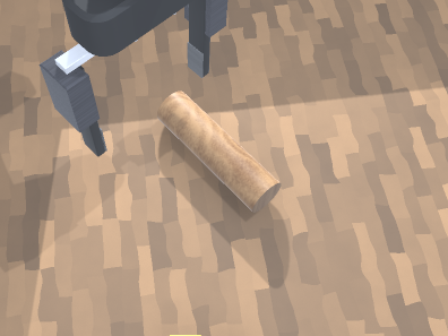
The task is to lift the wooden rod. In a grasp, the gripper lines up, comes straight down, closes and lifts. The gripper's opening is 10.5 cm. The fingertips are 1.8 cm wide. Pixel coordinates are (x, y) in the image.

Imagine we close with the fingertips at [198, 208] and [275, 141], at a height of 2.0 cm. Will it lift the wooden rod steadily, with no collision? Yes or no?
Yes
